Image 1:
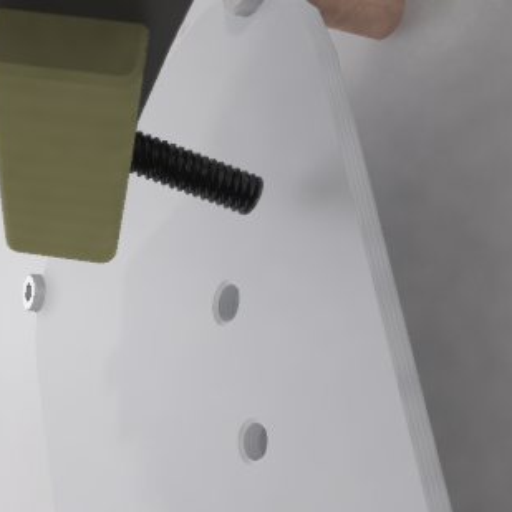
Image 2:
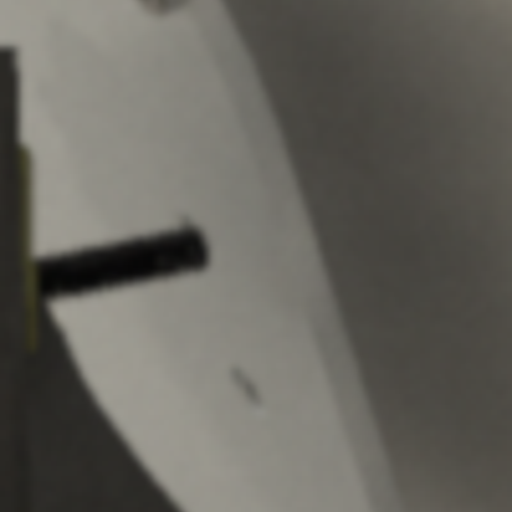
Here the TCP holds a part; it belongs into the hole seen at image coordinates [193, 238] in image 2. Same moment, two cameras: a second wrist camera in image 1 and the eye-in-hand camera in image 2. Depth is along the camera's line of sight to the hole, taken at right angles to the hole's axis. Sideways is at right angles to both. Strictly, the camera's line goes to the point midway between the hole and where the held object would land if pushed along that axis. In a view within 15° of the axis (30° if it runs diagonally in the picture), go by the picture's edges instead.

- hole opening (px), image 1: (225, 302)
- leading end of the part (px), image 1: (253, 196)
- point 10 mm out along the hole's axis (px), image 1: (149, 296)
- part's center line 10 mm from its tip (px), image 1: (165, 163)
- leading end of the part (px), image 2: (200, 247)
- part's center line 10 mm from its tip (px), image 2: (79, 272)
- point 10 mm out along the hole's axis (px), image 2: (88, 290)
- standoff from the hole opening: 3.3 mm
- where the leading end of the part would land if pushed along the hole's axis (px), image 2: (236, 229)
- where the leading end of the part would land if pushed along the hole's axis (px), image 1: (279, 200)

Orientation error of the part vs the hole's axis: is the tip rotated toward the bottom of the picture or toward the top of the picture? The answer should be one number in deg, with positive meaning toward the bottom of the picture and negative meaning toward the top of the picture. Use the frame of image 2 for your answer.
+14.4

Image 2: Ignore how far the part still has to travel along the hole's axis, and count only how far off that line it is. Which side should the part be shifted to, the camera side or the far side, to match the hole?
The far side, 12.6 mm.

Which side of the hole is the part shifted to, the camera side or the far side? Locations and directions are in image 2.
The camera side, 12.6 mm.
